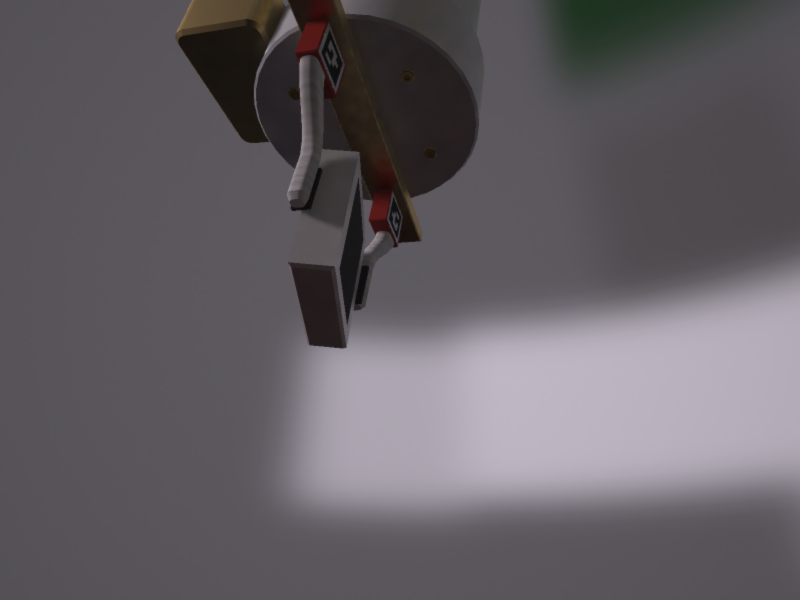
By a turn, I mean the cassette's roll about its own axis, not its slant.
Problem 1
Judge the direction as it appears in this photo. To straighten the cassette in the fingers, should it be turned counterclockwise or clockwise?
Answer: counterclockwise
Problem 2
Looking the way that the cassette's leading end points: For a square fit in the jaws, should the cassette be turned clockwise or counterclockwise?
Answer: clockwise
